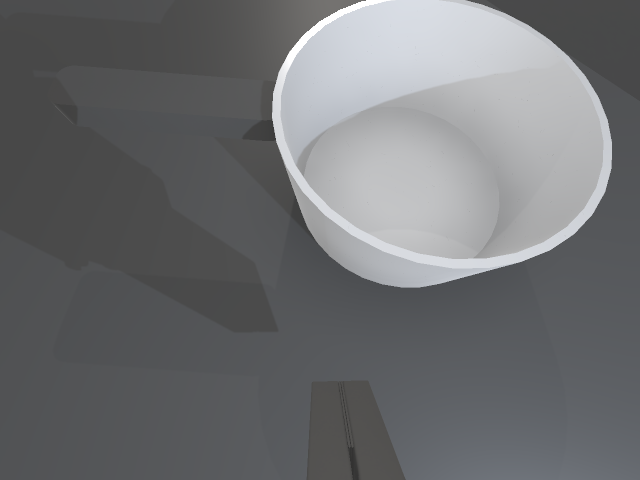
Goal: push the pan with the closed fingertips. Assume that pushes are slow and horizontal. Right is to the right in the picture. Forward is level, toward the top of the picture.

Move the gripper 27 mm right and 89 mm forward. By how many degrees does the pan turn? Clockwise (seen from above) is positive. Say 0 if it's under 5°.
0

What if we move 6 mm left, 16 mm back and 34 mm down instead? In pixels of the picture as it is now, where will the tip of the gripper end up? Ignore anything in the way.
(320, 437)

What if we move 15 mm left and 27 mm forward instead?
(301, 334)

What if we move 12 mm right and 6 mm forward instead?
(369, 389)

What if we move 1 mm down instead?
(339, 407)

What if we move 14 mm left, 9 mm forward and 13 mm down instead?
(303, 380)

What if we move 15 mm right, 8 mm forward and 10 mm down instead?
(372, 384)
